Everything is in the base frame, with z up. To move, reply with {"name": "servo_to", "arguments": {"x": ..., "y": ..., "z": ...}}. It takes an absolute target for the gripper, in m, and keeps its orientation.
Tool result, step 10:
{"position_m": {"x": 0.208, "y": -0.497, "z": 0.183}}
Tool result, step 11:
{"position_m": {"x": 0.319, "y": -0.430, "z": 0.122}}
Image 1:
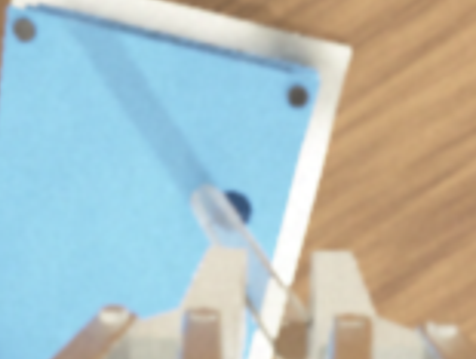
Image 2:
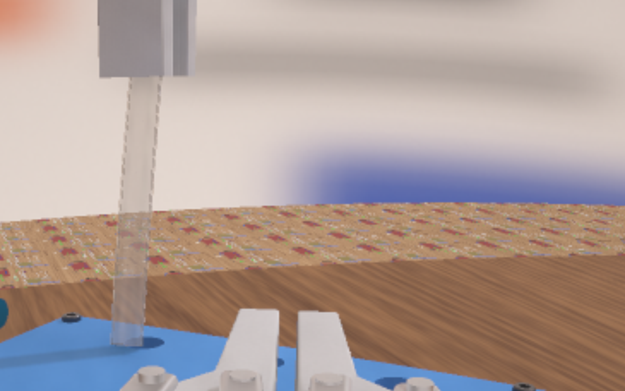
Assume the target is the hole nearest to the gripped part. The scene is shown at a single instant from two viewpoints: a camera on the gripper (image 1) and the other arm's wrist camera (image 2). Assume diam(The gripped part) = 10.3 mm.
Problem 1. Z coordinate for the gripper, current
0.122 m
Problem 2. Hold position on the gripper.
{"name": "servo_to", "arguments": {"x": 0.319, "y": -0.430, "z": 0.122}}
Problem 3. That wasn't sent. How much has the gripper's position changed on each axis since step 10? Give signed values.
{"x": 0.111, "y": 0.067, "z": -0.061}
